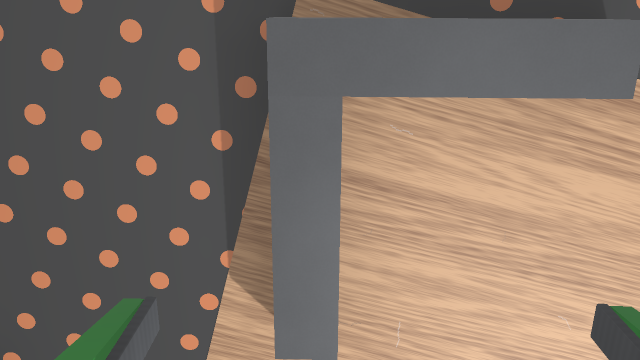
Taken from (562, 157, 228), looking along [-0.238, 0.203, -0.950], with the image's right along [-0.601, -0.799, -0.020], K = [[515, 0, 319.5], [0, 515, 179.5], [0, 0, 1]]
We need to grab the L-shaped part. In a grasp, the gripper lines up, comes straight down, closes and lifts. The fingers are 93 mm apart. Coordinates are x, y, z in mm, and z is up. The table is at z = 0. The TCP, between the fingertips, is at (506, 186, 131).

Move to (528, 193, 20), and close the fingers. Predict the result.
It's held firmly, and lifts cleanly.

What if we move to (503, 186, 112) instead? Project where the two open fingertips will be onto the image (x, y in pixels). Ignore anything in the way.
(192, 280) and (561, 285)
